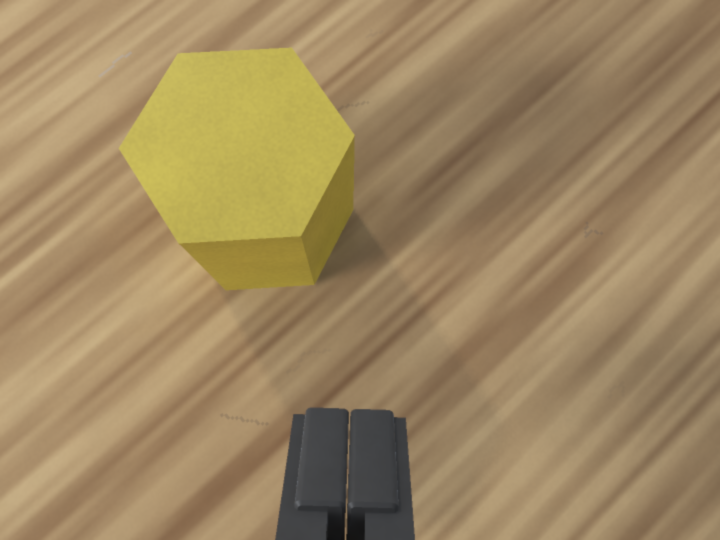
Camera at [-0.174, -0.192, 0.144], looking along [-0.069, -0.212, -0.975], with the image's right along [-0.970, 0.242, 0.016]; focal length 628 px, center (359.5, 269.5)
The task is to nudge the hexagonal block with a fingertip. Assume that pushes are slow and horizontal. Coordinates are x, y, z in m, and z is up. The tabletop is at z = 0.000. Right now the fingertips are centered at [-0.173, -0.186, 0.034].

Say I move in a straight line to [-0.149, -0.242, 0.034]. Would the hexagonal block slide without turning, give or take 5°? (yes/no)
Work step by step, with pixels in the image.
The push goes from [348, 451] to [153, 180].
In the image, it goes mostly up.
The center of mass is at [254, 183]. Projected to the push's height, it's at [244, 158].
The push's line passes left of the center of mass.
Pushing up, left of the center of mass, turns it clockwise.
Answer: no
